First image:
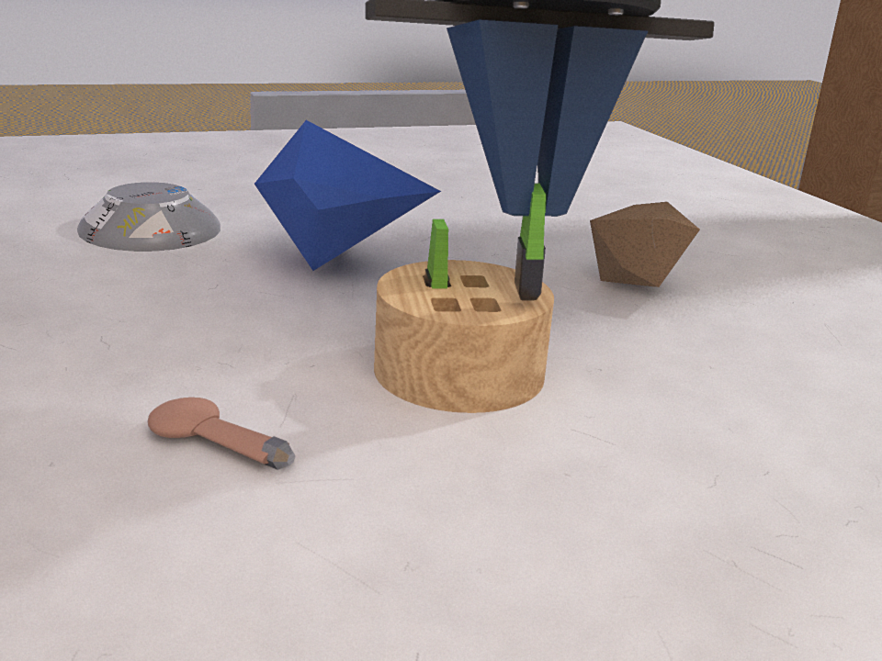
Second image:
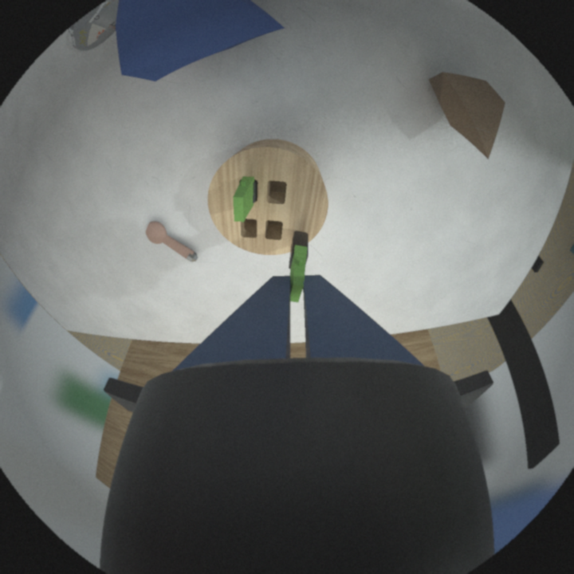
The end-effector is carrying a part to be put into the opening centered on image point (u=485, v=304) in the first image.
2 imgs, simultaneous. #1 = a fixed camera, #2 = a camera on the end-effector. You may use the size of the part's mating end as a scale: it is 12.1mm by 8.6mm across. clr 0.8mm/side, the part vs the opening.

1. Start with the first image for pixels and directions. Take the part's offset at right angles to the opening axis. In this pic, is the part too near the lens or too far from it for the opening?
Too far
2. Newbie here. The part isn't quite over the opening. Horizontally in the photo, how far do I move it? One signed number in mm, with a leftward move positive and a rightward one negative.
+15.4 mm
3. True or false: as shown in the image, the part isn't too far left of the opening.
True
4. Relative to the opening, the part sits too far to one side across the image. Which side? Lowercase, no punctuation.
right
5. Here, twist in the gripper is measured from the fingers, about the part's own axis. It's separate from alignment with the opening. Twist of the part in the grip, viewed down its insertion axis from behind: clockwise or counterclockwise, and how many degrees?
Clockwise 11°
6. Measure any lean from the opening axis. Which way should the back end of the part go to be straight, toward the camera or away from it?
Away from the camera, by 4°.
